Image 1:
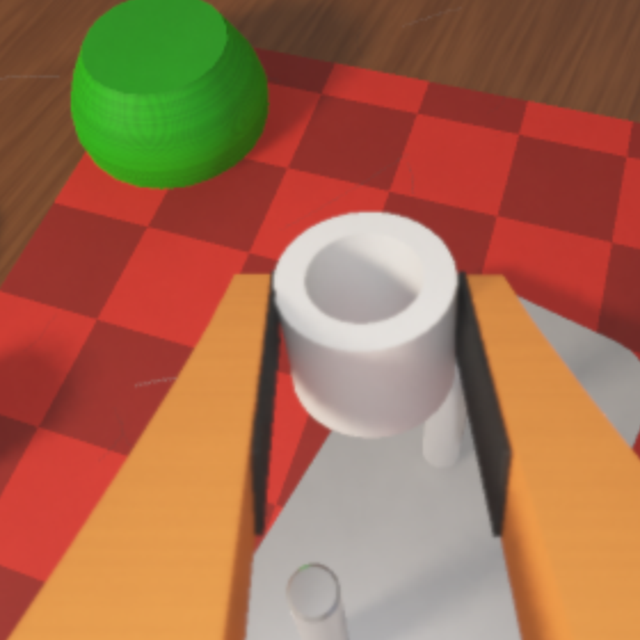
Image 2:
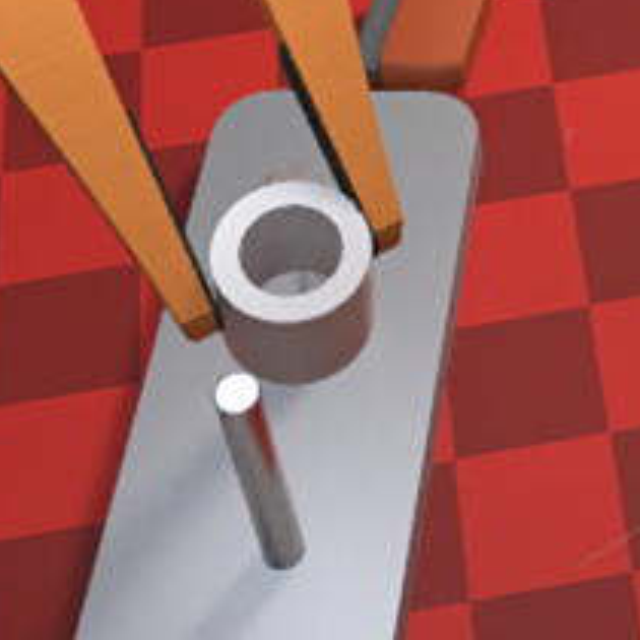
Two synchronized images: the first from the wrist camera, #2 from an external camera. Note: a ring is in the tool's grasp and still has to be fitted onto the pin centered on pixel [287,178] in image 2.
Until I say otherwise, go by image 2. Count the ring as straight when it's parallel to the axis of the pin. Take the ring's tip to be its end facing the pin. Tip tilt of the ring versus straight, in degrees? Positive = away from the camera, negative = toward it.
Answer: +9°
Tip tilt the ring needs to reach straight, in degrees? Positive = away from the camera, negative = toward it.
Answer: -9°
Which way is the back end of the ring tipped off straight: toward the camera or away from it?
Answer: The back end is tipped toward the camera.
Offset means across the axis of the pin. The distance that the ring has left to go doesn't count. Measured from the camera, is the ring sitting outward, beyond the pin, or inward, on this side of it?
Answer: Inward
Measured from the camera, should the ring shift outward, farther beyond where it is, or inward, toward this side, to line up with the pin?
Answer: Outward
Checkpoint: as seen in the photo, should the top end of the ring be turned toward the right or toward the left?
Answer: left
